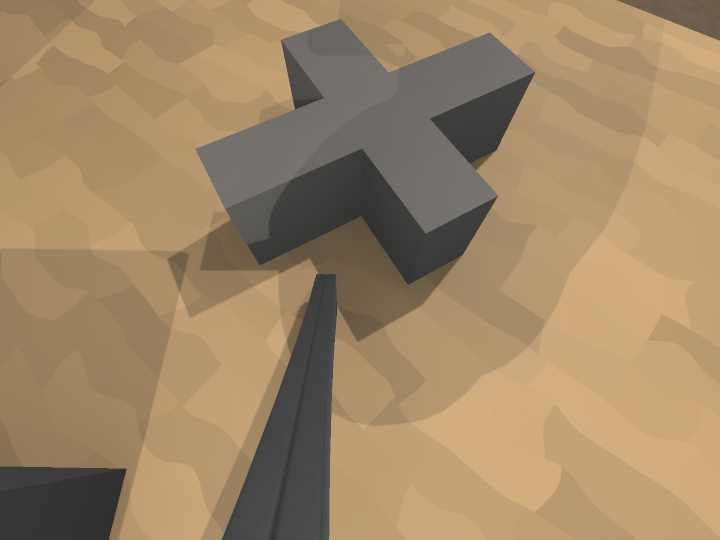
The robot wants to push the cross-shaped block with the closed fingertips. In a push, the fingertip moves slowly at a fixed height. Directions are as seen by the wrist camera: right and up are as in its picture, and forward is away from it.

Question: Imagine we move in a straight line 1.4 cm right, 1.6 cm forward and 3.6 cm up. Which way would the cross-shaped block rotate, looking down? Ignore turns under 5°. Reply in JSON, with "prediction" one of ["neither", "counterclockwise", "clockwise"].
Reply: {"prediction": "neither"}

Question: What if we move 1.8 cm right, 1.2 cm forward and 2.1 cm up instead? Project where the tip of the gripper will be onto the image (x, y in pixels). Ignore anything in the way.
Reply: (383, 229)

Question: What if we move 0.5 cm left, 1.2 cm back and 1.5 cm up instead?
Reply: (306, 238)
